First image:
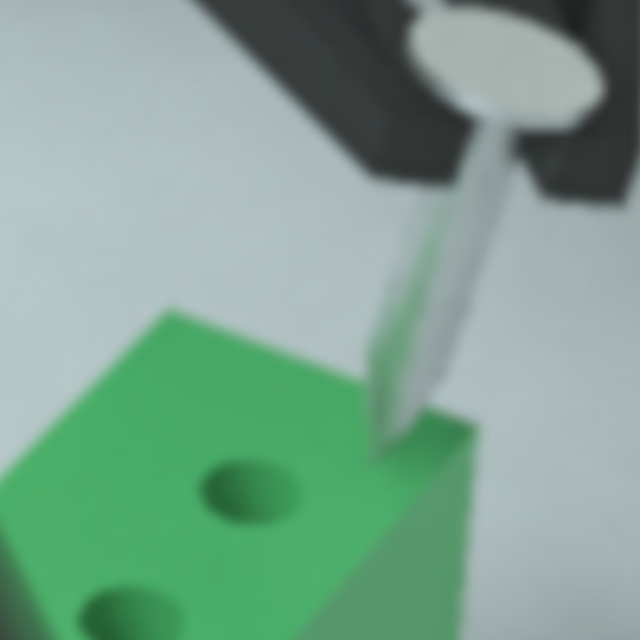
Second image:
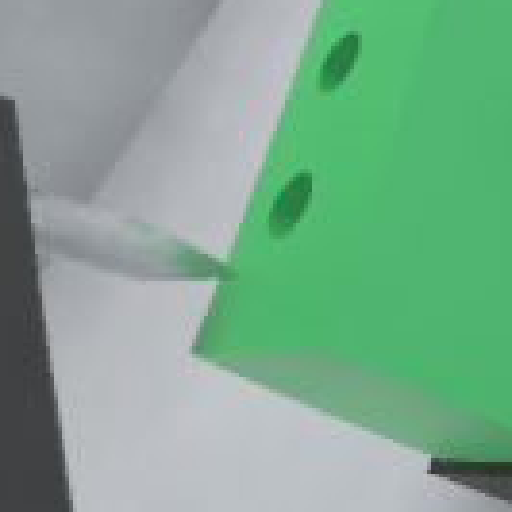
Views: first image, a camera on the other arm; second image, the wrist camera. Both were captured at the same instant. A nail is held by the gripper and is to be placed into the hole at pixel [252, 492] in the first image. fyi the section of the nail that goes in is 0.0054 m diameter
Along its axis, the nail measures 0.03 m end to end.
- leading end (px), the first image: (372, 464)
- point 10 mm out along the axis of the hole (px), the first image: (259, 363)
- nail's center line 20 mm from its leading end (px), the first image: (460, 199)
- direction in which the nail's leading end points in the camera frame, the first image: [-0.24, 0.88, 0.41]
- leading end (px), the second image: (235, 274)
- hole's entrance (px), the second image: (289, 205)
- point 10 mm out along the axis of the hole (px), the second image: (195, 156)
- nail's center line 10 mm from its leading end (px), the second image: (131, 247)
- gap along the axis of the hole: 0.2 mm
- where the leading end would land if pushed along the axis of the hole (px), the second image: (237, 275)
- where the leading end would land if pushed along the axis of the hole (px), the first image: (372, 467)
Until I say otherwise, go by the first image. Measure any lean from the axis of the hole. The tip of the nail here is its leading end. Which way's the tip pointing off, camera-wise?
Toward the camera.
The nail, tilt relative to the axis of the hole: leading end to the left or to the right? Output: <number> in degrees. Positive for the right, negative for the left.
-12
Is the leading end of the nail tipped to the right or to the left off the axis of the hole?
left
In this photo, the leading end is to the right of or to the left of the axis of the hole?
right
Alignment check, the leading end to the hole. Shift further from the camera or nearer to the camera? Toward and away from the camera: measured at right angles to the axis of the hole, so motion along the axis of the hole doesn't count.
nearer
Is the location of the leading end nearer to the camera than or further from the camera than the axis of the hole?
further
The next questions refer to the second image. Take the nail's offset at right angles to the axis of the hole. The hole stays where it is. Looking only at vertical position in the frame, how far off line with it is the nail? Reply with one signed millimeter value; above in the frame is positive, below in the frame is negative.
-7.7 mm
